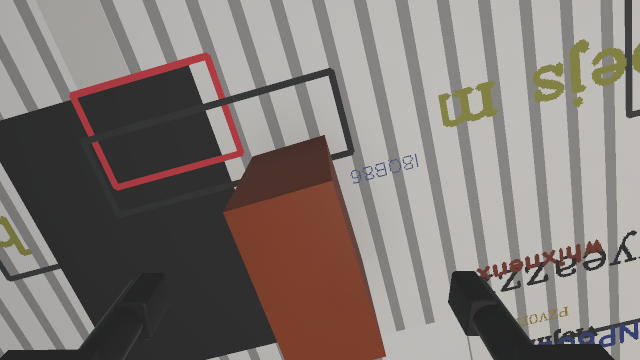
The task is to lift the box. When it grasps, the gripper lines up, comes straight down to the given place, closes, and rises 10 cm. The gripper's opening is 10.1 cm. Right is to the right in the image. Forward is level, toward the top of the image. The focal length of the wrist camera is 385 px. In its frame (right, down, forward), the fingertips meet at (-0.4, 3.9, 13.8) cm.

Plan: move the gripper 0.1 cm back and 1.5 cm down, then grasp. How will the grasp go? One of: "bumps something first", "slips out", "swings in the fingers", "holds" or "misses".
holds

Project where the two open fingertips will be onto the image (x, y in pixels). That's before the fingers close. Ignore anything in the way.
(179, 268) and (436, 267)

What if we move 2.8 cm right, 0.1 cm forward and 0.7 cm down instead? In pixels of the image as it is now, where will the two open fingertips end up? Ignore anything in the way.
(250, 275) and (517, 273)

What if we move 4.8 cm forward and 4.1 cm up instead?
(70, 212) and (537, 211)

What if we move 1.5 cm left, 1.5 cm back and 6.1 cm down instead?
(182, 244) and (377, 243)

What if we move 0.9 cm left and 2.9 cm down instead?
(170, 249) and (406, 248)

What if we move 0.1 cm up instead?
(165, 291) and (450, 289)

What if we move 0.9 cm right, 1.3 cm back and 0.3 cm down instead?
(199, 314) and (466, 312)

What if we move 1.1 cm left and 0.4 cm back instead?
(137, 298) and (418, 296)

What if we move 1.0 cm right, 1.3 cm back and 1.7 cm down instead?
(211, 291) and (456, 289)
